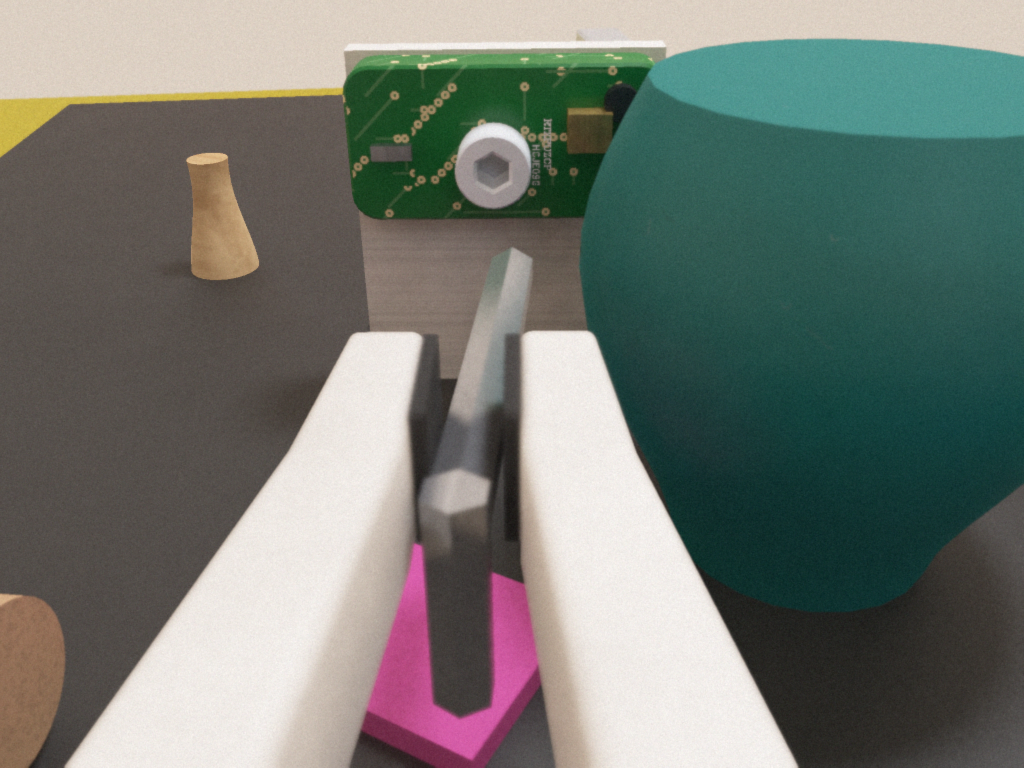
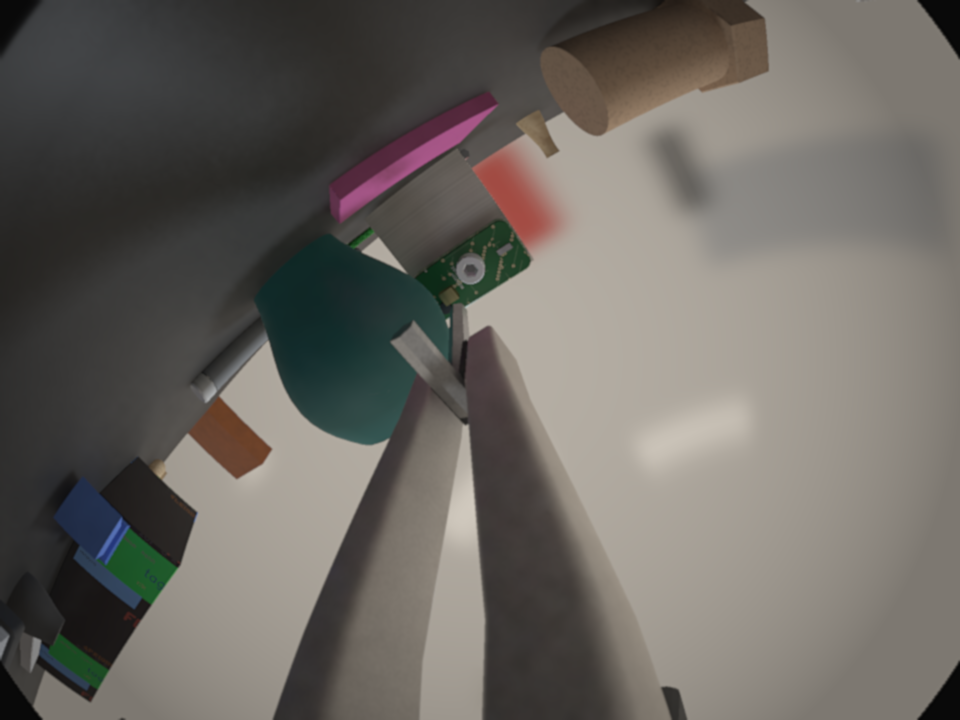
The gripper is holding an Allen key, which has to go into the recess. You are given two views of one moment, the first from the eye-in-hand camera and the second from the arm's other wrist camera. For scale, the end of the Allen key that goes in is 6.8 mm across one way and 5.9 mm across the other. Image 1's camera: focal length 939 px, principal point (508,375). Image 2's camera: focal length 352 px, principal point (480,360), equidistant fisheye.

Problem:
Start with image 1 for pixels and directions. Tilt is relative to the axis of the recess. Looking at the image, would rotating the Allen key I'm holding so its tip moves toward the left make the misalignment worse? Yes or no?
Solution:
No

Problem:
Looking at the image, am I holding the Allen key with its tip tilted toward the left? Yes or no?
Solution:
No

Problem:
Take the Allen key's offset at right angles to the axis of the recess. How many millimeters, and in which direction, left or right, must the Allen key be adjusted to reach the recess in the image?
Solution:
4.1 mm, left

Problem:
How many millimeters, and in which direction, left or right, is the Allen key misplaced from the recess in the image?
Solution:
4.1 mm, right

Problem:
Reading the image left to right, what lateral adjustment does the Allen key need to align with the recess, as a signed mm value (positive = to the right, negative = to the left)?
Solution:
-4.1 mm

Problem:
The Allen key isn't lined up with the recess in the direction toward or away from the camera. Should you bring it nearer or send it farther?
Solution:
Farther

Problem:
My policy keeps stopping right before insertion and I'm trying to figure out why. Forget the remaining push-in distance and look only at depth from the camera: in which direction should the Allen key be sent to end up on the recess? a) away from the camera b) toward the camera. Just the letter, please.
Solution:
a

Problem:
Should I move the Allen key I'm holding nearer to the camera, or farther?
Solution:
I should move it farther.
